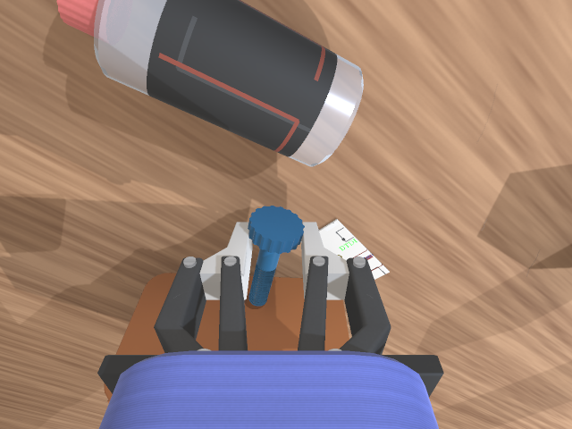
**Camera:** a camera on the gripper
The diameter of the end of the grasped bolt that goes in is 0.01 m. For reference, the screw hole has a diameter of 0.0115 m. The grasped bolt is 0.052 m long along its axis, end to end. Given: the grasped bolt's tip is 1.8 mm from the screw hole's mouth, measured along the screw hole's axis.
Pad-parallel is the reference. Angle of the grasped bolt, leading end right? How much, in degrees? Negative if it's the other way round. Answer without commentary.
-12
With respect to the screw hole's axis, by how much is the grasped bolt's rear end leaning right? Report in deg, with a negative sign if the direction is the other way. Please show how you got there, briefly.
Leading end at x=257, y=298
50 mm back along its center line: x=276, y=226
If it were straight, that would be at x=258, y=225
The difference has a component of 17.6 px right
At about 2.33 px/mm, that's 17.6 / 2.33 = 7.6 mm
Its rear end leans asin(7.6 / 50) = 9° that way, so its leading end points left
So: +9
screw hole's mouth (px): x=255, y=300
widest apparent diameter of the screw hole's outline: 22 px
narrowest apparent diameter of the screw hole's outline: 18 px
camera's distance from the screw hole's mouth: 18.0 cm
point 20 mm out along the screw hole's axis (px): x=255, y=274
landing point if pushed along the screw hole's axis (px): x=257, y=301
